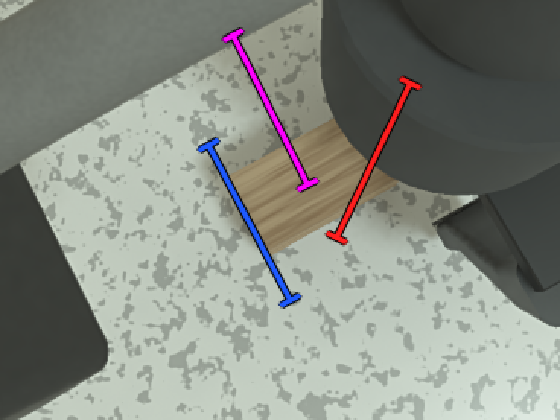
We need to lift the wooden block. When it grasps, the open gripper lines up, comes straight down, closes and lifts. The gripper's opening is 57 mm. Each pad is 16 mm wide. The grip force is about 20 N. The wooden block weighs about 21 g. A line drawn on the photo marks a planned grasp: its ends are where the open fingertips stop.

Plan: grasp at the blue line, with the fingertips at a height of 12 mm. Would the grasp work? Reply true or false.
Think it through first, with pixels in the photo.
Open fingertips: (208, 145) and (290, 300)
Way in: clear.
The fingers overlap it by 15 mm from their tips.
Width at the pads: 25 mm
Once gripped, the pads press on it head-on.
Weight: about 21 g
Center of mass: (313, 182), 22 mm horizontally from the middle of where it's gripped
The pads can hold that.
Answer: true
